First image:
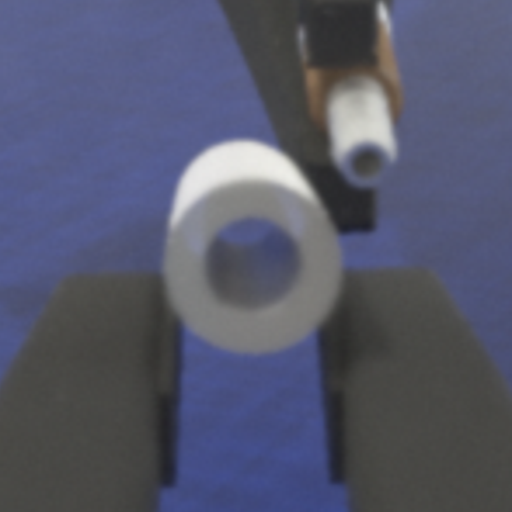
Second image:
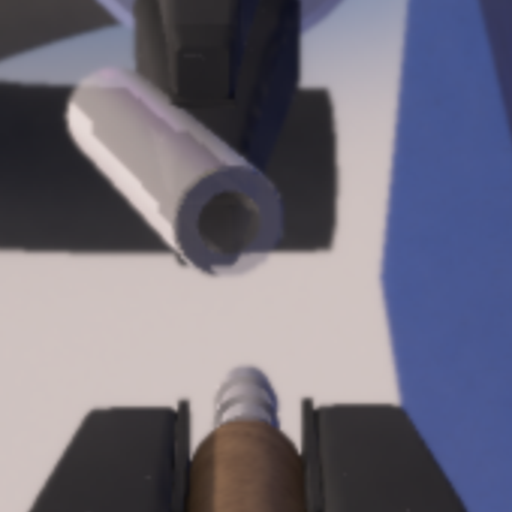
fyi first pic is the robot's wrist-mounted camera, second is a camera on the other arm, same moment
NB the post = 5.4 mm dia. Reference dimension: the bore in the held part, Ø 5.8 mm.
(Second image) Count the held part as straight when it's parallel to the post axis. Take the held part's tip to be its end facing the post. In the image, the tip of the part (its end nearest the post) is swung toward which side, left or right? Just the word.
right
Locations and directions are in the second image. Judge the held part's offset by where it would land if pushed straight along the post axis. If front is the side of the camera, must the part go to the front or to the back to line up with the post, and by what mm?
To the back, 10.6 mm.
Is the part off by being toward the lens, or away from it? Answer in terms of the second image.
Toward the lens, 10.6 mm.
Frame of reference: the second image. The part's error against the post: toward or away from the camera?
Toward
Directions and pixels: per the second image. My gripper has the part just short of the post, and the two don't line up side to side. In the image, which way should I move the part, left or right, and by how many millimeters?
Right, 1.4 mm
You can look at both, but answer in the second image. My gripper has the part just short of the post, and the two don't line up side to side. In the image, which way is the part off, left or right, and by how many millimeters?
Left, 1.4 mm
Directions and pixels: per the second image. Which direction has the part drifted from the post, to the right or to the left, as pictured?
It has drifted to the left.
